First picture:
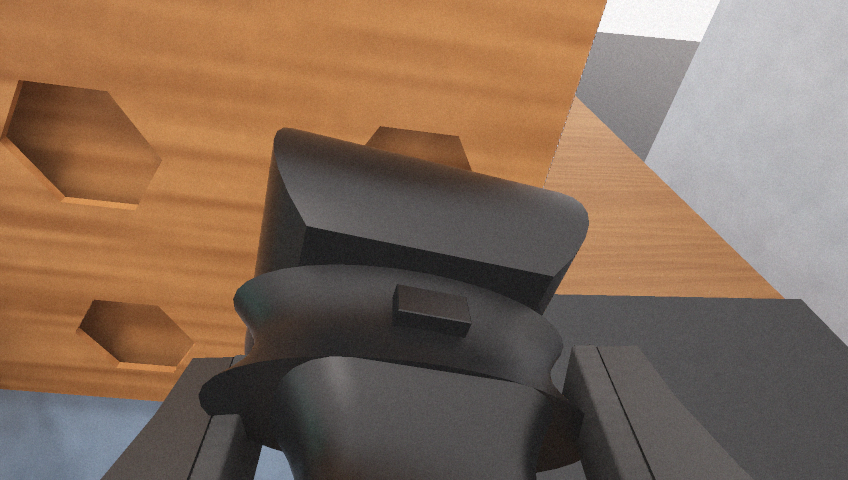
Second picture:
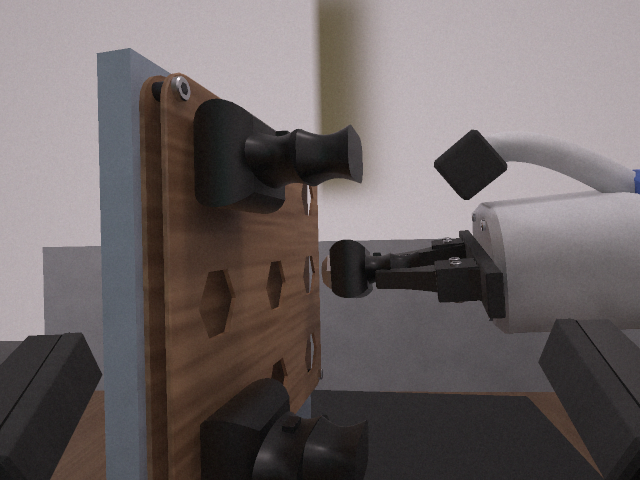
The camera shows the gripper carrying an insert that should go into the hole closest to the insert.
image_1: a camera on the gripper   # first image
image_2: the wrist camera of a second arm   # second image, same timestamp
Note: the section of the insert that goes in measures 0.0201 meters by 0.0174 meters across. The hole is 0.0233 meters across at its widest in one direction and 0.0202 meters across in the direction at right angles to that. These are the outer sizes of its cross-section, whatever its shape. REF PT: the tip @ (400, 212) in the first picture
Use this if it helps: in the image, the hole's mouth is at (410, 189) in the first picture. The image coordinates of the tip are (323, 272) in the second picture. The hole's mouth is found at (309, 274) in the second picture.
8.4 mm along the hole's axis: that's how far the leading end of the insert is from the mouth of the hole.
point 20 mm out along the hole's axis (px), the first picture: (409, 272)
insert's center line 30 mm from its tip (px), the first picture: (410, 372)
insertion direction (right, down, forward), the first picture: [0.00, -0.62, 0.79]
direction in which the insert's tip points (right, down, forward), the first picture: [-0.06, -0.56, 0.82]
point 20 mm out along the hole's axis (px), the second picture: (345, 274)
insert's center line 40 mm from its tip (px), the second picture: (400, 266)
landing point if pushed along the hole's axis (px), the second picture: (308, 272)
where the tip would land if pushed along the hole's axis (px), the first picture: (401, 181)
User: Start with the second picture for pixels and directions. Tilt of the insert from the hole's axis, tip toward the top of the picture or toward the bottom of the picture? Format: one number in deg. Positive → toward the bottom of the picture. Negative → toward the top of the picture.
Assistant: +4
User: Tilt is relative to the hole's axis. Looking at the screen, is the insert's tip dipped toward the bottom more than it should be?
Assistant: Yes
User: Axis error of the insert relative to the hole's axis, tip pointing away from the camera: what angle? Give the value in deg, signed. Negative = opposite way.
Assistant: -2
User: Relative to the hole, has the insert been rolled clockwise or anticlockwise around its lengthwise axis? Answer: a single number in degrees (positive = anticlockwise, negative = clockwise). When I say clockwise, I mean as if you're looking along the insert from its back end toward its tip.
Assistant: -8
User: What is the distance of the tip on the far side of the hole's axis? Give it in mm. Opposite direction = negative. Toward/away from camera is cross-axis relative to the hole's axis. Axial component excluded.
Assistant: -1.7
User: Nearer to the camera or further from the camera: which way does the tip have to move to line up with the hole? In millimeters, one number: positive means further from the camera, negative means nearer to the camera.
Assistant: +1.7
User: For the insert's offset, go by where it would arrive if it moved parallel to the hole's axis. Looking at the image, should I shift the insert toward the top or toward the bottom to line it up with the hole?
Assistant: Shift it toward the bottom of the image.
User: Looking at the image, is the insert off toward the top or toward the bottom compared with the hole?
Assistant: It's off toward the top of the image.
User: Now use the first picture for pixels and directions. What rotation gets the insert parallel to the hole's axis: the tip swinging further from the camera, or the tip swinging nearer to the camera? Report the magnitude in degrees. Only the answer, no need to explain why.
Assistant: nearer, 4°
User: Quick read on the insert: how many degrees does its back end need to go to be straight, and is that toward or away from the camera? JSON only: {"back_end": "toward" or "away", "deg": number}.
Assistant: {"back_end": "away", "deg": 4}
